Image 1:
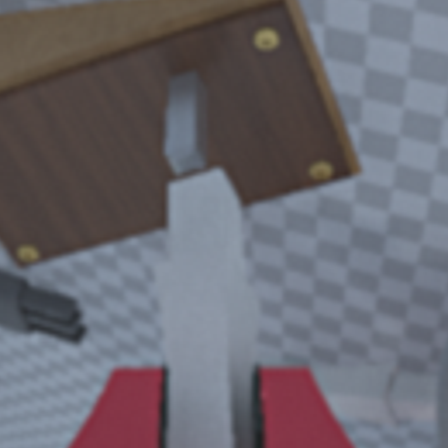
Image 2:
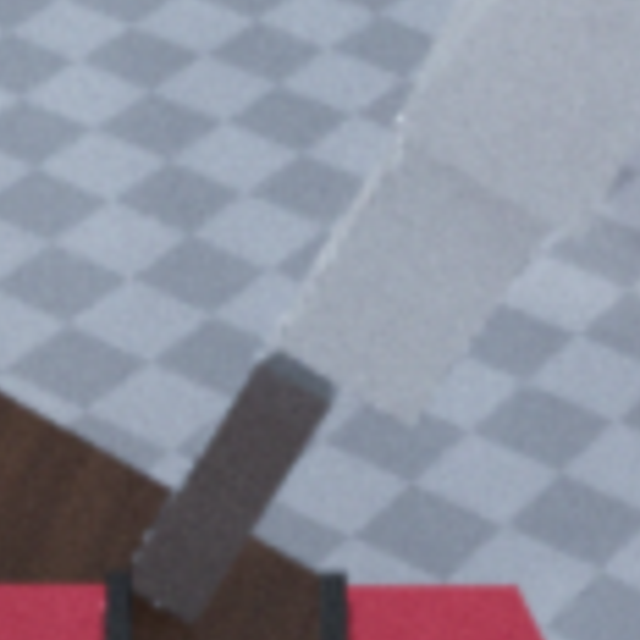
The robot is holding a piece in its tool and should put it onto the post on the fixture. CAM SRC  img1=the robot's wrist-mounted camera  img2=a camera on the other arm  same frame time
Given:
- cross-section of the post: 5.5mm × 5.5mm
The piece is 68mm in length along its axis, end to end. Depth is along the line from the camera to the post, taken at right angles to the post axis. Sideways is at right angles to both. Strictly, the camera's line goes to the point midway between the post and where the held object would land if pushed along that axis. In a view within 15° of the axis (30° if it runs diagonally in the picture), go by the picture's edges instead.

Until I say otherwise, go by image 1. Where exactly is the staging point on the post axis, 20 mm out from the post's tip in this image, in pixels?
x=183, y=248
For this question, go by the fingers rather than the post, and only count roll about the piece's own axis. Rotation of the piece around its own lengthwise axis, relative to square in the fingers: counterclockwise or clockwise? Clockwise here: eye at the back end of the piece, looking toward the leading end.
Counterclockwise
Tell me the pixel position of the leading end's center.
x=204, y=193
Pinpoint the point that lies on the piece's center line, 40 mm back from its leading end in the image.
x=212, y=388
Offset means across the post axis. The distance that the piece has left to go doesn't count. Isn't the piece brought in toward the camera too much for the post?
No
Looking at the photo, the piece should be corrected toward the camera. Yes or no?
Yes
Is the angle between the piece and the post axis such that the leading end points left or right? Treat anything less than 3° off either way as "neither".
neither
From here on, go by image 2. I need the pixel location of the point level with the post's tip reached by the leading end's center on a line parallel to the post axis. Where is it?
x=329, y=395
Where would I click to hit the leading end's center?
x=362, y=343
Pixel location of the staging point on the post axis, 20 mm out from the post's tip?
x=457, y=117
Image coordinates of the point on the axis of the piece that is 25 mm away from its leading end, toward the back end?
x=556, y=56
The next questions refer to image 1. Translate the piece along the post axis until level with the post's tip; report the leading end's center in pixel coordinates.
x=204, y=175
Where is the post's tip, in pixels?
x=185, y=164
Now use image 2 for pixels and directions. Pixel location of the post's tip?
x=314, y=345
